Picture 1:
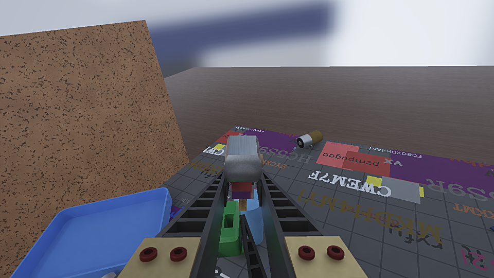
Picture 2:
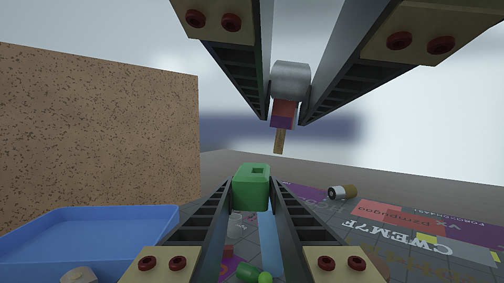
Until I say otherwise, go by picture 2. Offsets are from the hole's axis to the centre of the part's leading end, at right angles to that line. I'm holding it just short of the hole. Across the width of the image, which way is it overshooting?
To the right.

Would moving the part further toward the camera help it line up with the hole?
Yes

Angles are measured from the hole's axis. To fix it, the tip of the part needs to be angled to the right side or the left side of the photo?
It needs to be angled to the right side.

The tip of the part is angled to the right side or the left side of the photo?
It is angled to the left side.
